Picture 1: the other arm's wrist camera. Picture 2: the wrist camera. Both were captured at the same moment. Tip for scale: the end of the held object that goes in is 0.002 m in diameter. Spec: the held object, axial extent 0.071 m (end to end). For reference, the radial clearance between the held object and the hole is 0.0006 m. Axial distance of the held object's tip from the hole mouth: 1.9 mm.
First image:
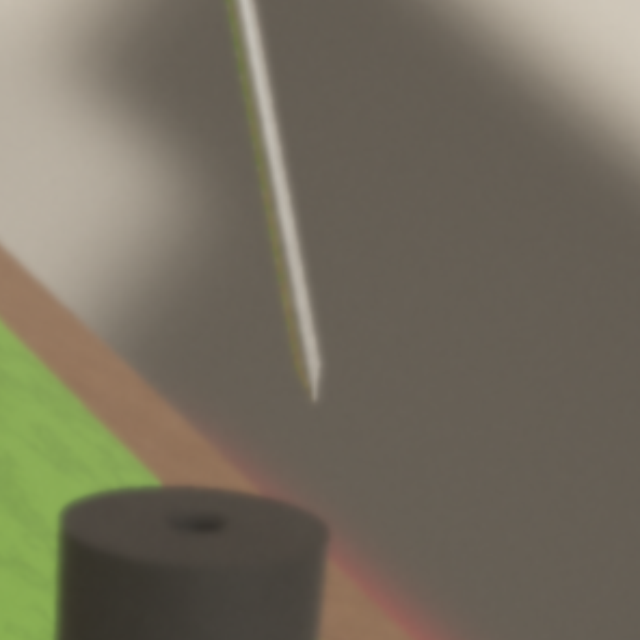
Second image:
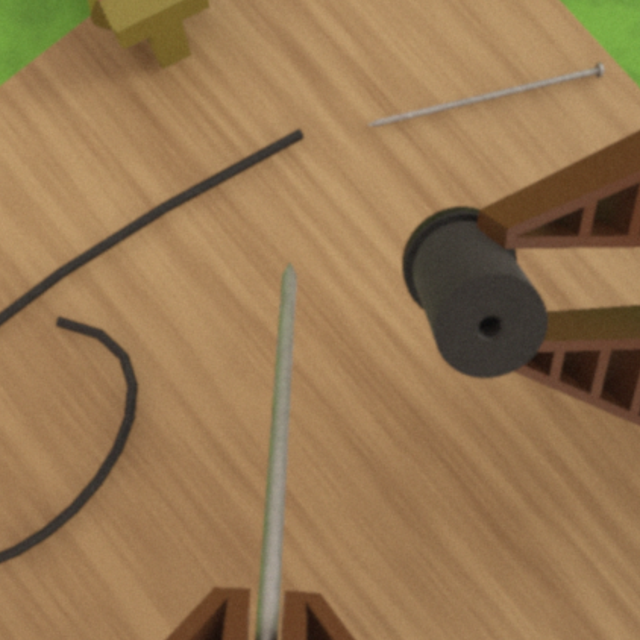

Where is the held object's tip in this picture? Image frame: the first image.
(314, 402)
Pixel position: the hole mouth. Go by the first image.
(195, 521)
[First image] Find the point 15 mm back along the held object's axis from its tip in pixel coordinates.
(278, 208)
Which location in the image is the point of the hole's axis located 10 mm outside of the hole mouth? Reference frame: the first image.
(206, 345)
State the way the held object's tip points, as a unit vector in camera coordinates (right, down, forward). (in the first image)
[0.20, 0.94, 0.28]
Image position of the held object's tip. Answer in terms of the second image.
(290, 263)
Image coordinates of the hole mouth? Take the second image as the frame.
(490, 327)
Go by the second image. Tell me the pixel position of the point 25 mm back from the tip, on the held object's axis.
(281, 392)
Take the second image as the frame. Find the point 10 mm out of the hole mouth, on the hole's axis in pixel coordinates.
(506, 357)
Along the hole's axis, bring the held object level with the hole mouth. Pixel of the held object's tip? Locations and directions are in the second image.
(290, 258)
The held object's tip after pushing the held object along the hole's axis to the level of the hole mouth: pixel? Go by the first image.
(311, 426)
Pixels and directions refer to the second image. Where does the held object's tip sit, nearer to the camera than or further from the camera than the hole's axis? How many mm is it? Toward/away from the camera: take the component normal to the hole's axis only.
nearer, 17.5 mm
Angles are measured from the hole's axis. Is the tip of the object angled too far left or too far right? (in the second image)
Too far right
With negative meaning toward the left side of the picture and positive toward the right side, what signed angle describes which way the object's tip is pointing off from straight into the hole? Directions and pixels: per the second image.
+6°
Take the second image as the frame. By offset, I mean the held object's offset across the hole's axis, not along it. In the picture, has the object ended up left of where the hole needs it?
Yes
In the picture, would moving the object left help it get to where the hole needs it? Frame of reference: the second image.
No
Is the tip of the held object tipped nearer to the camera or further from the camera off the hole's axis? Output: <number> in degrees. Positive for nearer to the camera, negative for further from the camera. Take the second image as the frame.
15
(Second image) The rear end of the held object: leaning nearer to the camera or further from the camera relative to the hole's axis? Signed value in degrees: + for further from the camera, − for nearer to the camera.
15
